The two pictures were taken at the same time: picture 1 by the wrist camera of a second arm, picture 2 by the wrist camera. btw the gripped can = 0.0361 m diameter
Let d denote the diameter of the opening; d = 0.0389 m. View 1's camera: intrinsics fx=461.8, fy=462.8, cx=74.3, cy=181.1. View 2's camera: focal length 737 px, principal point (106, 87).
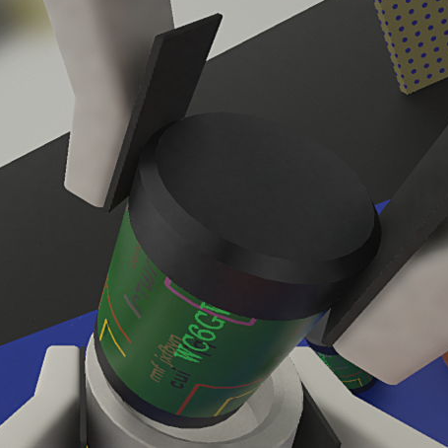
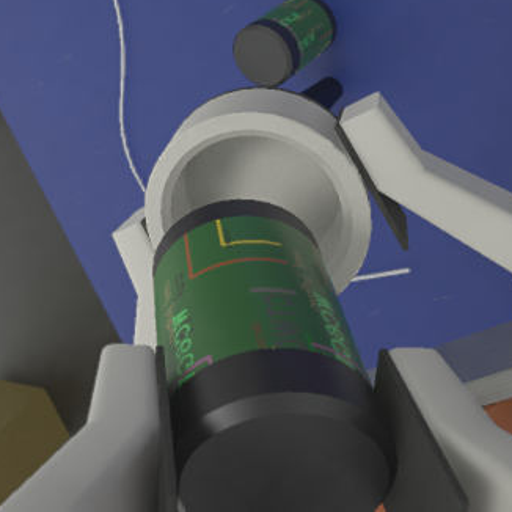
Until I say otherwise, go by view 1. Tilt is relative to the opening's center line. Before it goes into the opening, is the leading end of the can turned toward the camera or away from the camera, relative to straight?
away
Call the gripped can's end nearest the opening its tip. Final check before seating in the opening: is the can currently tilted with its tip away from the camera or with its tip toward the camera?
It is tilted with its tip 15° away from the camera.
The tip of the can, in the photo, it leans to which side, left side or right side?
left
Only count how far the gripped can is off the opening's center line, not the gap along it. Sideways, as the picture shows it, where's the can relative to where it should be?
Too far left
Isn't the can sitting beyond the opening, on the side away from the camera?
No
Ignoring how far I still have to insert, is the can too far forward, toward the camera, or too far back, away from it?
It's too far forward.
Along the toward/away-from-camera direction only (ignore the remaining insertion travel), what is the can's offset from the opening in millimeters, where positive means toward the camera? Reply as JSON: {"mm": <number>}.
{"mm": 5}
